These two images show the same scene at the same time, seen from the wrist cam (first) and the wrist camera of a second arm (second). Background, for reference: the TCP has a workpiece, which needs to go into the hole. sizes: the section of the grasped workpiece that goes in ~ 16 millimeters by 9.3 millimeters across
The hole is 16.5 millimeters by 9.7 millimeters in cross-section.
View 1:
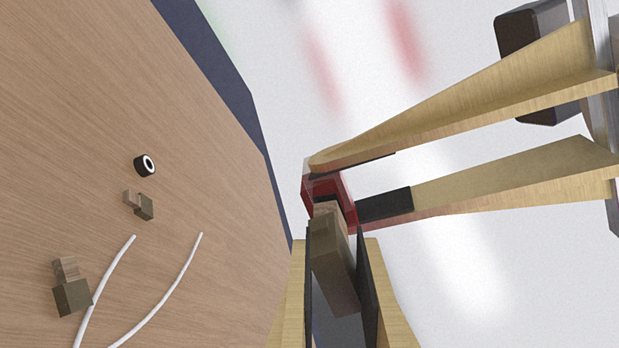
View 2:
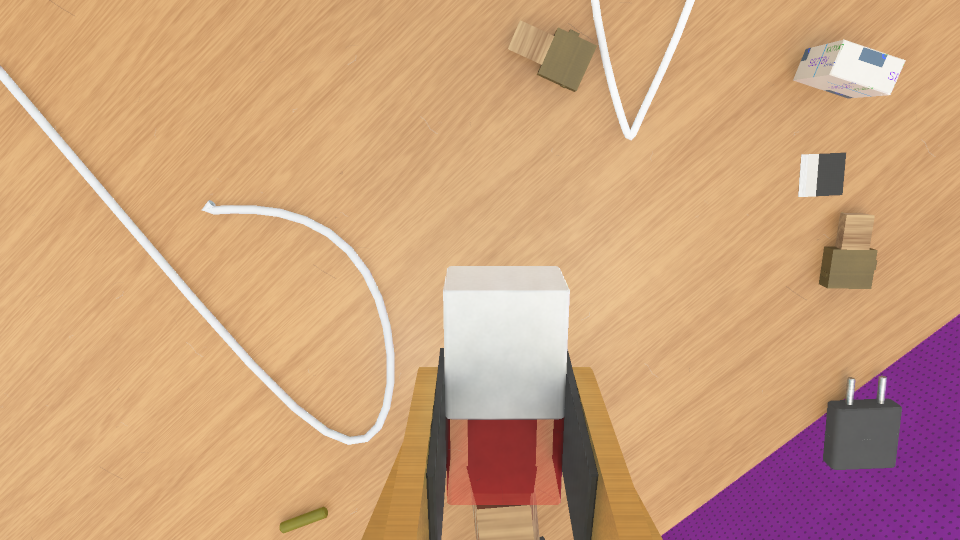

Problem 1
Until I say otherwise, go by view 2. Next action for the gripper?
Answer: Tilt the workpiece's rear end 5.6° left and 2.0° closer to the camera, pivoting on its leading end. Then slide it straight in.
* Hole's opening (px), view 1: (330, 211)
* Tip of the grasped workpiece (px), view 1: (330, 215)
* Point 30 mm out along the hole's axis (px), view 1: (333, 246)
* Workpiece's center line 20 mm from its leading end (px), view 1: (332, 243)
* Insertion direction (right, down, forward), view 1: [0.02, -0.32, 0.95]
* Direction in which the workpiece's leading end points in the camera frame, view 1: [0.01, -0.42, 0.91]
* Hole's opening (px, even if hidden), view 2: (502, 479)
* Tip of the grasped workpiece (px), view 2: (502, 494)
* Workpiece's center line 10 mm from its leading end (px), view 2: (506, 528)
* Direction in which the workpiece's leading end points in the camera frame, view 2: [-0.10, -0.95, -0.31]
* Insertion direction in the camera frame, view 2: [0.00, -0.96, -0.28]
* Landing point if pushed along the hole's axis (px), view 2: (502, 479)
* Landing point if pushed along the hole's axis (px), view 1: (330, 211)
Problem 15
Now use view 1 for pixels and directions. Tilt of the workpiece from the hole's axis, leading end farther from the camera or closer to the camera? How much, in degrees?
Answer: 6.0° closer
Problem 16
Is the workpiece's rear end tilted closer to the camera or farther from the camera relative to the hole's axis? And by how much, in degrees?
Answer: 6.0° farther
